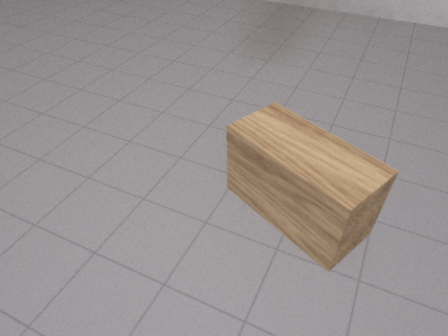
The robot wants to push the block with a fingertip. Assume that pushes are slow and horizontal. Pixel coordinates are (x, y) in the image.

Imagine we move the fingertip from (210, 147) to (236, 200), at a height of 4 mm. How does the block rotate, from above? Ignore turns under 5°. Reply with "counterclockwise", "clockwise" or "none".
counterclockwise
